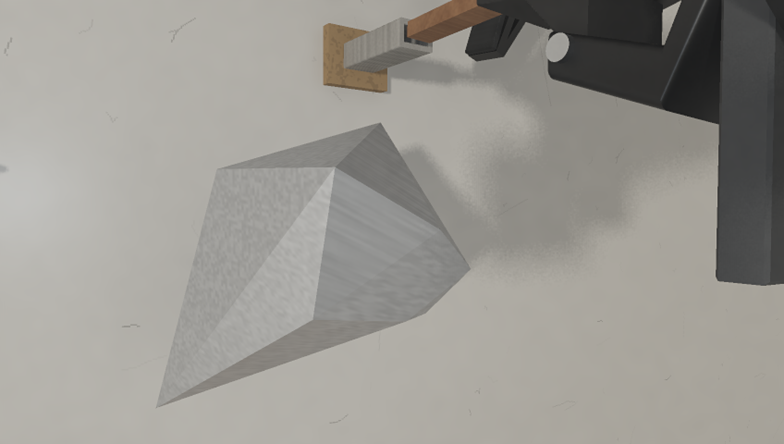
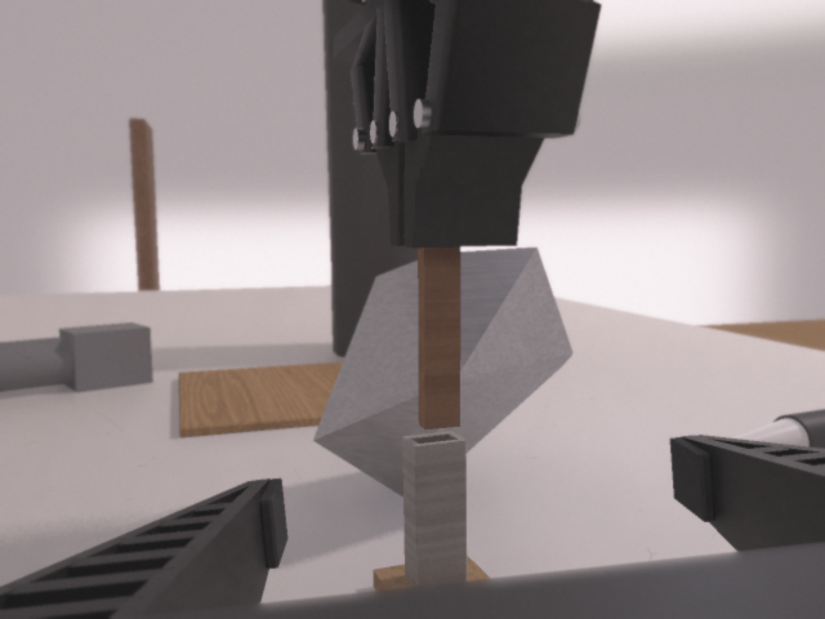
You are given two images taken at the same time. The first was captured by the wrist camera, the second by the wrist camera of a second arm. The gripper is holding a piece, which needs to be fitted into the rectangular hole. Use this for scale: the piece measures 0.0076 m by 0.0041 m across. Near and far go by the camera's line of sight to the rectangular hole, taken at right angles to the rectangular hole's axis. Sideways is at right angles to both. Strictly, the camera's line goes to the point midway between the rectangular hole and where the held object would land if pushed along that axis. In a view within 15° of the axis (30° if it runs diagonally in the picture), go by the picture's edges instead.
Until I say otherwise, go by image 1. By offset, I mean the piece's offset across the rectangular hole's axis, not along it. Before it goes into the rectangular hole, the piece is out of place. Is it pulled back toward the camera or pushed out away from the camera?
Pulled back
